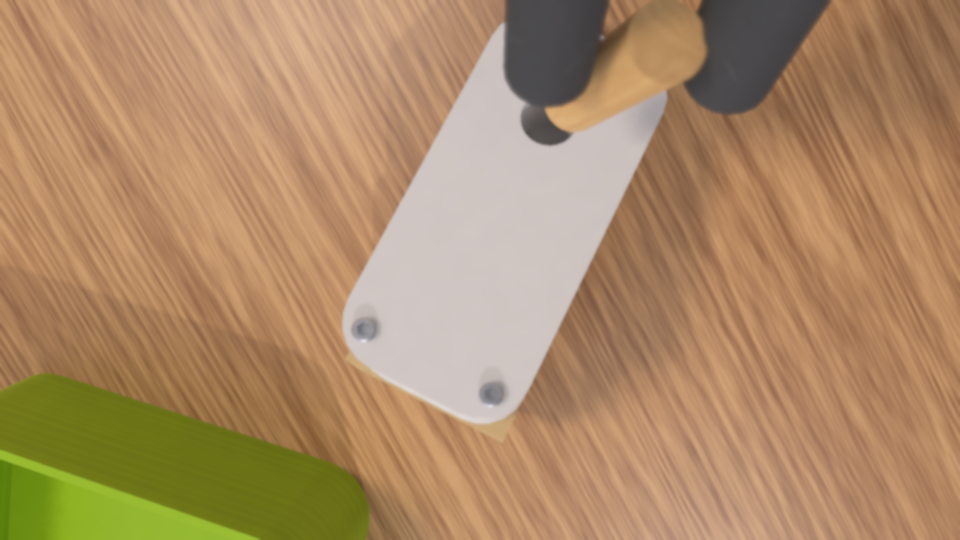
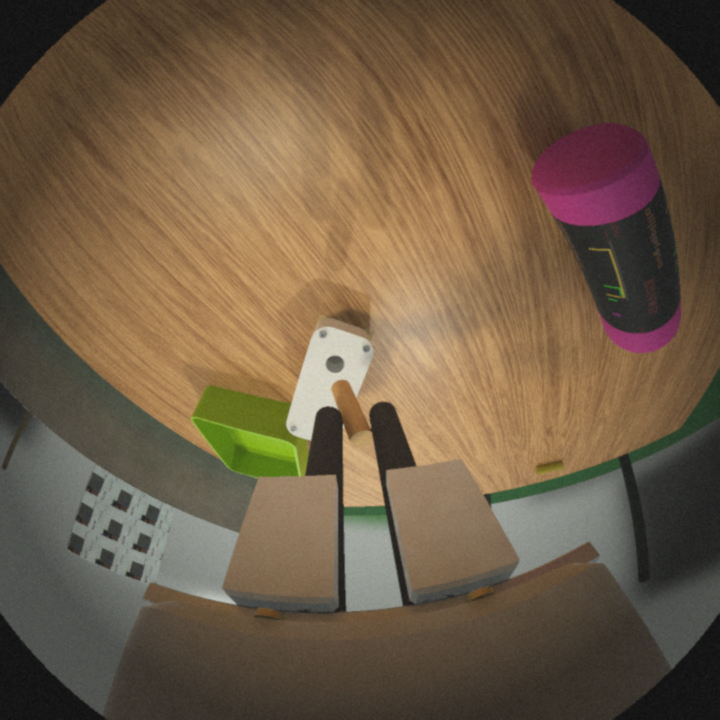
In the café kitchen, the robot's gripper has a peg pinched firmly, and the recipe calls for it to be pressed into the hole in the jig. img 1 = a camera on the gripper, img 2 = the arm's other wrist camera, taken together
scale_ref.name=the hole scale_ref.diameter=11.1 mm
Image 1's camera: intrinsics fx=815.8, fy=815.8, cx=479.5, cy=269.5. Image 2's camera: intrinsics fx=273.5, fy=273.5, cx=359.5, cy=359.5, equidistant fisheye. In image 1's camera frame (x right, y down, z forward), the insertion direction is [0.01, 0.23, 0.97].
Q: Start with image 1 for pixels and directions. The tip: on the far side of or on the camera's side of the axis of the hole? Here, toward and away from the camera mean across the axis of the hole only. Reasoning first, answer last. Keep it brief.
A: Image 1: tip at [574, 101], hole at [549, 118]
Image 2: tip at [340, 387], hole at [335, 364]
Let g be the gap along the axis, d the offset away from image 1's camera, and s the offset to the right in image 1
s ≈ 3.7 mm
In image 1 it looks 3.5 mm out along the axis: 0.41 g + 0.91 d - 0.03 s = 3.5
In image 2 it looks 11.9 mm out along the axis: 0.36 g - 0.93 d - 0.01 s = 11.9
Solving: g = 20.1 mm, d = -5.1 mm
Final answer: camera's side

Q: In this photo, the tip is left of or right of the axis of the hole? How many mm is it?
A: 3.7 mm right

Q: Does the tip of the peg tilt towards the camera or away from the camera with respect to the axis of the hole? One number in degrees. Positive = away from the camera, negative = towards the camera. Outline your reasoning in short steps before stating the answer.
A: Tip at [574, 101]
30 mm back along its center line: [645, 55]
If it were straight, that would be at [596, 2]
The difference has a component of 37.3 px towards the camera
At about 6.94 px/mm, that's 37.3 / 6.94 = 5.4 mm
Its back end leans asin(5.4 / 30) = 10° that way, so its tip points away from the camera
Final answer: 10

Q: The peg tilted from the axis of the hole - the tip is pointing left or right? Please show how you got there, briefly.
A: Tip at [574, 101]
30 mm back along its center line: [645, 55]
If it were straight, that would be at [596, 2]
The difference has a component of 58.5 px right
At about 7.71 px/mm, that's 58.5 / 7.71 = 7.6 mm
Its back end leans asin(7.6 / 30) = 15° that way, so its tip points left
Final answer: left
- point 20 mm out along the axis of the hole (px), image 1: [557, 70]
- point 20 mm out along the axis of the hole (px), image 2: [334, 378]
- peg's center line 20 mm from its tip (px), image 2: [351, 413]
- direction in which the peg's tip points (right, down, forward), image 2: [-0.29, -0.51, 0.81]
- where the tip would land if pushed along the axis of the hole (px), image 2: [340, 372]
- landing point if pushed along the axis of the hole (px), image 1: [563, 146]
